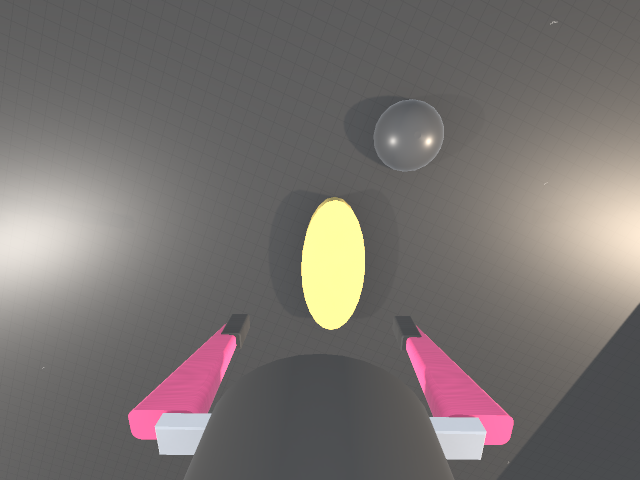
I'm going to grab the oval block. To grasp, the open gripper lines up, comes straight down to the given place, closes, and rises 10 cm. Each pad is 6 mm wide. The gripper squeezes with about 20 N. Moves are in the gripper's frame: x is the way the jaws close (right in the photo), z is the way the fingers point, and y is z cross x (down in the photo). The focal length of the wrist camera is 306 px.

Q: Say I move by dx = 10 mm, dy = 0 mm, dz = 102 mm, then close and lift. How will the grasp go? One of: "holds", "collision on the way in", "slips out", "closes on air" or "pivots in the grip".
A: holds

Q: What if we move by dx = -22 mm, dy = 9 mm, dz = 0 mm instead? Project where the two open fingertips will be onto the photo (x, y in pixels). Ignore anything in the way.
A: [209, 335] and [349, 337]

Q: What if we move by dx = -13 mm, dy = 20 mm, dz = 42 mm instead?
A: [246, 313] and [356, 315]
